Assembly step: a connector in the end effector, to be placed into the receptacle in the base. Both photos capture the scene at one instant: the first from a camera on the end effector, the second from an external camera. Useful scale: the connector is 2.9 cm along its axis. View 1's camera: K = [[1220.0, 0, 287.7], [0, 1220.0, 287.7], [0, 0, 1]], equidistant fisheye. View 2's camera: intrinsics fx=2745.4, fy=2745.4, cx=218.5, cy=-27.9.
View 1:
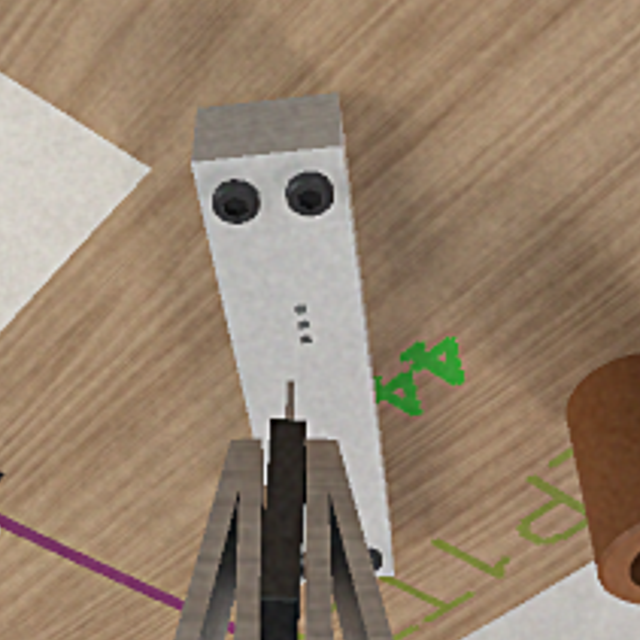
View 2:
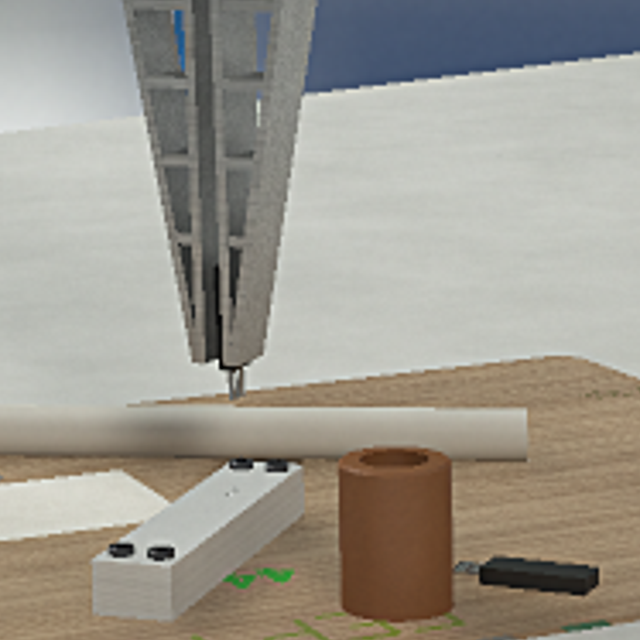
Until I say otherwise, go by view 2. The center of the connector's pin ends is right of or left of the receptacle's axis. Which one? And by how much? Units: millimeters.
Right, 1.6 mm

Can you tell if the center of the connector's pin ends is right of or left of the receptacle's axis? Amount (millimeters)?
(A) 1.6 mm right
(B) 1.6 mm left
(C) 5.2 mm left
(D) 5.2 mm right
A
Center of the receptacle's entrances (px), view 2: [231, 492]
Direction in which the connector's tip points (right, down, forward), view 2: [0.05, 1.00, 0.03]

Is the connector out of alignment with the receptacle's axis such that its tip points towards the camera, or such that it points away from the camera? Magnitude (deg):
Towards, 2 degrees

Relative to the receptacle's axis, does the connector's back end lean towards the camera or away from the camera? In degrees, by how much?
Away, 2 degrees
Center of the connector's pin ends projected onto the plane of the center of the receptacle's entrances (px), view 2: [239, 484]
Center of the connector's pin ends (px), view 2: [237, 398]
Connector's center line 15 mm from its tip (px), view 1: [285, 509]
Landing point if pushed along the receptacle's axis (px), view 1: [290, 284]

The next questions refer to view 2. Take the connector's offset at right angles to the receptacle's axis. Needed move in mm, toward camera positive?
6.5 mm

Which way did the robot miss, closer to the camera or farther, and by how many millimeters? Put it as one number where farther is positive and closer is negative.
+6.5 mm
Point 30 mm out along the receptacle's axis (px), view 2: [228, 350]

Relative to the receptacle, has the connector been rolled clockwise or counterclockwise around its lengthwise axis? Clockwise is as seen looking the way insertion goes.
Clockwise
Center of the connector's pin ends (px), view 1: [290, 399]
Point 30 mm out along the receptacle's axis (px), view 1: [306, 524]

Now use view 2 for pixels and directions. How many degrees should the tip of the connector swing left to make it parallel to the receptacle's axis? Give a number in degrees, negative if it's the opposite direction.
+1
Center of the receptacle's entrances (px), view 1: [303, 325]
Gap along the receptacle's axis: 18.4 mm
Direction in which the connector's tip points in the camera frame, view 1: [0.04, -0.65, 0.76]

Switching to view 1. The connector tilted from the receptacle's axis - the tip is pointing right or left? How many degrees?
Right, 2 degrees
